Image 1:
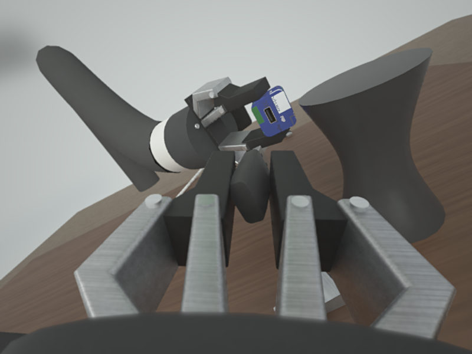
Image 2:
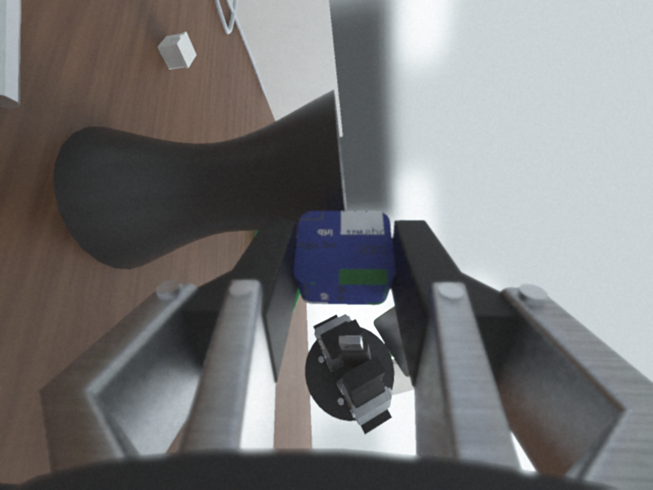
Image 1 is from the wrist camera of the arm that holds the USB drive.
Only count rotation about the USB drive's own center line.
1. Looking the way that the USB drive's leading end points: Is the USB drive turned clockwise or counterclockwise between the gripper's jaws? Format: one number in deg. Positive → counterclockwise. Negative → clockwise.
28.4
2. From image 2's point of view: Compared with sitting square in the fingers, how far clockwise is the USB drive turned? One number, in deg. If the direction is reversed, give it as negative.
28.4
